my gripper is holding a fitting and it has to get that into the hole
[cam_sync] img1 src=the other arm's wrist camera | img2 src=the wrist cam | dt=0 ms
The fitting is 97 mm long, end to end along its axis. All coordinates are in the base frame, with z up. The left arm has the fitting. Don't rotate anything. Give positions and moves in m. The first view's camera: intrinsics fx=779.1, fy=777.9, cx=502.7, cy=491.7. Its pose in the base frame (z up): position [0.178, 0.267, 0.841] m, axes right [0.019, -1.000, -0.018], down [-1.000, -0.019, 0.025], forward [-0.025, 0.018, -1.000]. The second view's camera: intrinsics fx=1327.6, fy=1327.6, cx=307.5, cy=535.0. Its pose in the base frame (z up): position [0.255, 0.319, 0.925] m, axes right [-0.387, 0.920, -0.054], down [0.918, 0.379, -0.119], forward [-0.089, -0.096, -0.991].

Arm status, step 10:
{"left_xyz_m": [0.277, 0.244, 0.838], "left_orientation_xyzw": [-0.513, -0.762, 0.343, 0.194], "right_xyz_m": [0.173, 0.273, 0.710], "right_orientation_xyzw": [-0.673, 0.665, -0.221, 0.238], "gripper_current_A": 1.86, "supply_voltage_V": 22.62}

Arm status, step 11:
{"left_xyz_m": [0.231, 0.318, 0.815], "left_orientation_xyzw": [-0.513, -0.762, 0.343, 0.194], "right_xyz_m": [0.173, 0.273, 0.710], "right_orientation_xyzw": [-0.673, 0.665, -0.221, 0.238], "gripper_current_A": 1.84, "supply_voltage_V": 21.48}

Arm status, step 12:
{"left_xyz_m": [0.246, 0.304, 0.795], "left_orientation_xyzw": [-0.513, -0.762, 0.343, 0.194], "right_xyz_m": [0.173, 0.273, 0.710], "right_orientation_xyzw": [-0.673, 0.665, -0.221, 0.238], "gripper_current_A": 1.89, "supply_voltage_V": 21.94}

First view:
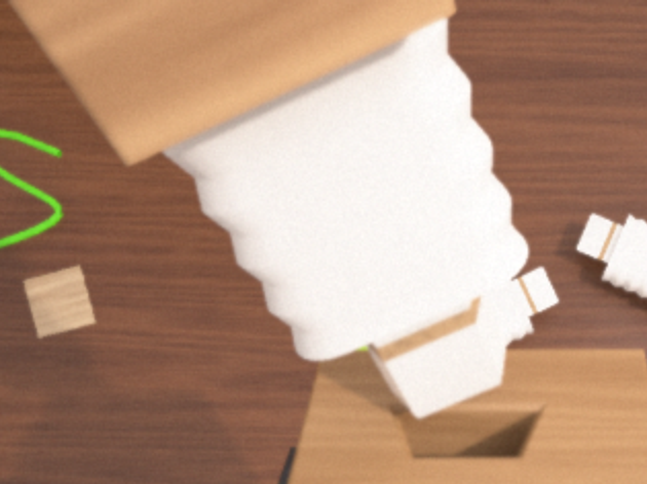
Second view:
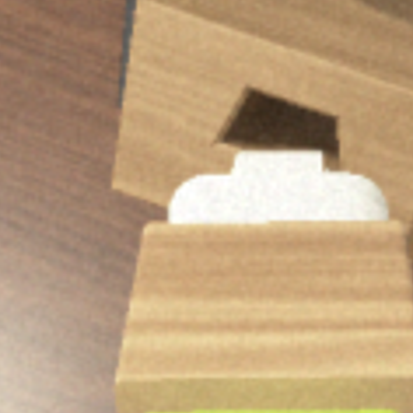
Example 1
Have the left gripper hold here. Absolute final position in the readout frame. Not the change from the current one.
[0.246, 0.304, 0.795]
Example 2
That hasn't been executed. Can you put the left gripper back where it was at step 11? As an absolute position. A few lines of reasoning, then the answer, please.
Now at [0.246, 0.304, 0.795]
Move by [-0.015, 0.014, 0.020]
x: 0.246 - 0.015 = 0.231
y: 0.304 + 0.014 = 0.318
z: 0.795 + 0.020 = 0.815
So: [0.231, 0.318, 0.815]
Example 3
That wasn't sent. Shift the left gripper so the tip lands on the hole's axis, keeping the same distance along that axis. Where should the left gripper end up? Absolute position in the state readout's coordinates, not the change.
[0.243, 0.302, 0.798]
